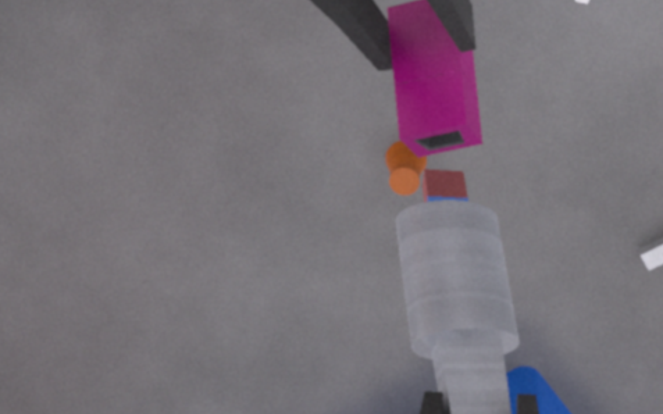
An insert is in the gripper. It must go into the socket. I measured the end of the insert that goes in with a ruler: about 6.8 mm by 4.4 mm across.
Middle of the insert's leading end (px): (440, 177)
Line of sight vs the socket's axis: 67 degrees
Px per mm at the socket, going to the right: 5.8

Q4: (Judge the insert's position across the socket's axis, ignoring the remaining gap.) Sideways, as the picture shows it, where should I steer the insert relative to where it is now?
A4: Further right
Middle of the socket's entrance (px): (441, 141)

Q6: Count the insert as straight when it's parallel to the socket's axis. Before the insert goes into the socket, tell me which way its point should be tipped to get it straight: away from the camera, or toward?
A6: Toward

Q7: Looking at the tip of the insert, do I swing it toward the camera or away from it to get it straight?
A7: Toward
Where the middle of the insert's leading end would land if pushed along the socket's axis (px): (436, 135)

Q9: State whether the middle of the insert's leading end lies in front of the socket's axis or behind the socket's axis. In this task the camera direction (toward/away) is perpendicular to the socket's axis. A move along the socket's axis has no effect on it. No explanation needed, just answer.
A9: In front

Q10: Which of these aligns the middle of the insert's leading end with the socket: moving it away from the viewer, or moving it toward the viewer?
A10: Away

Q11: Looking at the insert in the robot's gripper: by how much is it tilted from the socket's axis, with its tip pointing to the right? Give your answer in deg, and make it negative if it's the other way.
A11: -3
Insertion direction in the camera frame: [-0.10, -0.98, 0.16]
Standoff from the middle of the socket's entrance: 7 mm
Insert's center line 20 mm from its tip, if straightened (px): (452, 293)
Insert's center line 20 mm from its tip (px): (456, 280)

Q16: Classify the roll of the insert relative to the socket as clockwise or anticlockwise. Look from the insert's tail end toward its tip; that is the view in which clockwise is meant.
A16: Clockwise
